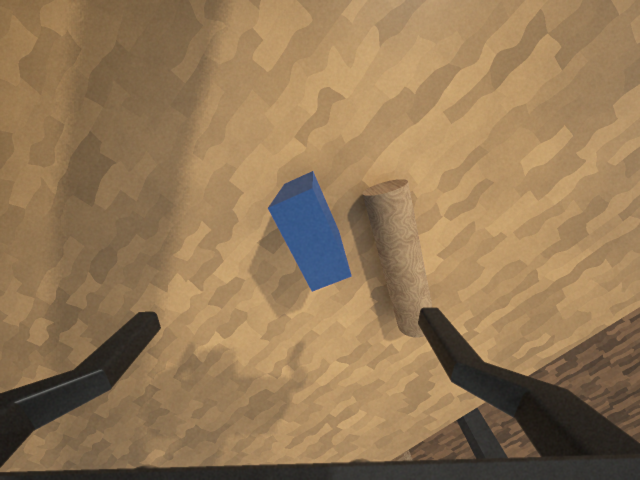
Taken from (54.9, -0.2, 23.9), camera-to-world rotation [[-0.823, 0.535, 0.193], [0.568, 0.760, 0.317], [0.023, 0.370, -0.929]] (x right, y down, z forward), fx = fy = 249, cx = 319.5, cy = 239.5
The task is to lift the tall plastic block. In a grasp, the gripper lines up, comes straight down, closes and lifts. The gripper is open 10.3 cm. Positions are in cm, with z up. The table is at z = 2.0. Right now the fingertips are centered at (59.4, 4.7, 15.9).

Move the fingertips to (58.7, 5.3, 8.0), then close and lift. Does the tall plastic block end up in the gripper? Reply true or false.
true

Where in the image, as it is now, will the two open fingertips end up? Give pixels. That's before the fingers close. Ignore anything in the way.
(238, 244) and (387, 243)

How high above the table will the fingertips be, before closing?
6.0 cm

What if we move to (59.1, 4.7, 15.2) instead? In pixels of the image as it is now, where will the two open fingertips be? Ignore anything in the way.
(174, 305) and (419, 302)

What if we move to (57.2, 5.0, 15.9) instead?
(207, 298) and (475, 294)

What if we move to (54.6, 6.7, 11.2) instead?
(295, 246) and (478, 244)

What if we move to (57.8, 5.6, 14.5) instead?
(218, 296) and (448, 293)
